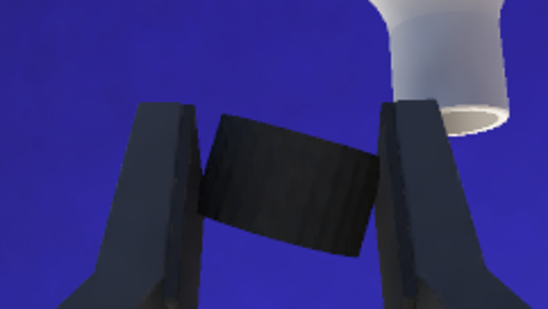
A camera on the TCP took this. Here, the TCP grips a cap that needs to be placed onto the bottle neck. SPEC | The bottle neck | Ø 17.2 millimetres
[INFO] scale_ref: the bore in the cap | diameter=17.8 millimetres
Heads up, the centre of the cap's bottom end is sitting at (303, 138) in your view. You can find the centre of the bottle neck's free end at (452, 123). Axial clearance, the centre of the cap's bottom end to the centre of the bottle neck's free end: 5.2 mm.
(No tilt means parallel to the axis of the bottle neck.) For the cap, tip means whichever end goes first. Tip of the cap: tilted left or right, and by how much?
Right by 17.9°
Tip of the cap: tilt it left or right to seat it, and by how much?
Left by 17.9°
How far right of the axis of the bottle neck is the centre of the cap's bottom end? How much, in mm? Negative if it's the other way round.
-21
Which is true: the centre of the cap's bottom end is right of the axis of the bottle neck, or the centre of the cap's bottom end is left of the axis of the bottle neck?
Left
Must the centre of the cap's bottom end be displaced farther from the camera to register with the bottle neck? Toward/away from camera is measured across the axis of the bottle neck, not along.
Yes
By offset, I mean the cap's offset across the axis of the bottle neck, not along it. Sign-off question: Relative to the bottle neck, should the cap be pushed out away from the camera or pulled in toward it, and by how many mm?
Out away from the camera, 17 mm
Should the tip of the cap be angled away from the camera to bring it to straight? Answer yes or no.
yes
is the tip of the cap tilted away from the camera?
no
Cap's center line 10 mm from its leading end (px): (282, 210)
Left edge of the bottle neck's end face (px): (395, 127)
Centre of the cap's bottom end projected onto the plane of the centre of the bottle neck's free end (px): (302, 100)
